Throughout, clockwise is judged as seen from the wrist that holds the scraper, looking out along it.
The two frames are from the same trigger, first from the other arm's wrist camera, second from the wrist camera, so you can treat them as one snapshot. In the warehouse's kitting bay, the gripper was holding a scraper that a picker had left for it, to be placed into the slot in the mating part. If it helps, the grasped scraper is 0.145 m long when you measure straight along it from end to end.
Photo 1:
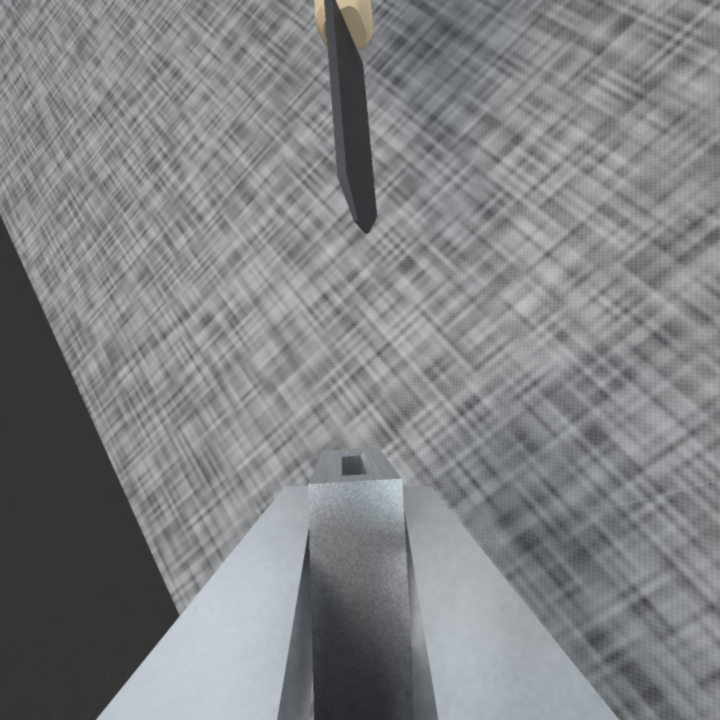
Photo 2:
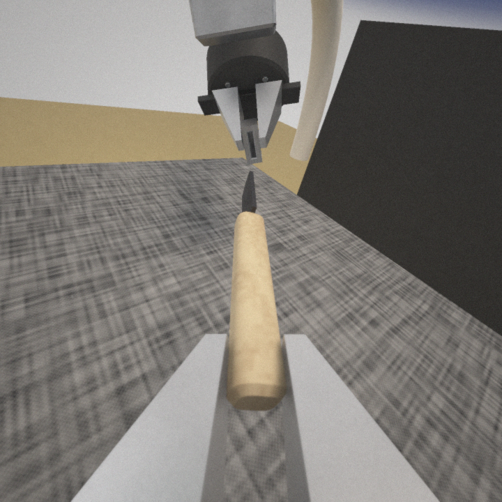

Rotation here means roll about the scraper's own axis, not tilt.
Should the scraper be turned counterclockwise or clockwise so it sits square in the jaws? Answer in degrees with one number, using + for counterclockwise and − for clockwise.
18
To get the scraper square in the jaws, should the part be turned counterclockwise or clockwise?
Counterclockwise
